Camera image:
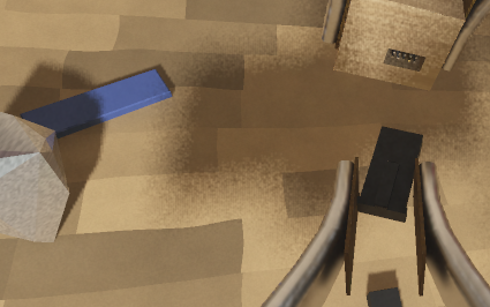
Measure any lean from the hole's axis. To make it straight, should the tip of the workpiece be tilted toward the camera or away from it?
The tip should be tilted 8° away from the camera.
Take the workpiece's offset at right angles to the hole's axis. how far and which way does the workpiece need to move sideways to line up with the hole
1.0 mm right
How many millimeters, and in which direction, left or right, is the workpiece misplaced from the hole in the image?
1.0 mm, left
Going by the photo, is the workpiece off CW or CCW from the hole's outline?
It's off 15° CCW.
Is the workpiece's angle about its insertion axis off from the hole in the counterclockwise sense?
Yes.
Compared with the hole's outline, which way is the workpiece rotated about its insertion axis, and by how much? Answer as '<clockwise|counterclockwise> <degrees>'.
counterclockwise 15
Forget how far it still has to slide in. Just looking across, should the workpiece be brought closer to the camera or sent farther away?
closer
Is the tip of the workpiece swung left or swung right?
It's swung right.
